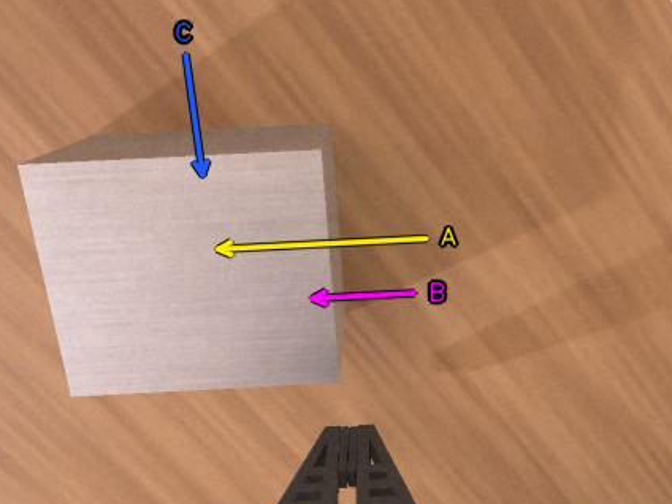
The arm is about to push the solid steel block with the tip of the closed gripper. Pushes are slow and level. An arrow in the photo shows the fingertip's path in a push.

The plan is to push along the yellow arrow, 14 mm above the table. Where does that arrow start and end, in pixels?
From (426, 238) to (218, 249)

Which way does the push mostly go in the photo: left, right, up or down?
left

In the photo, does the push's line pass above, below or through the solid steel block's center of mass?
Through it

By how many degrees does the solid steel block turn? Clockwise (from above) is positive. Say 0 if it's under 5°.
0
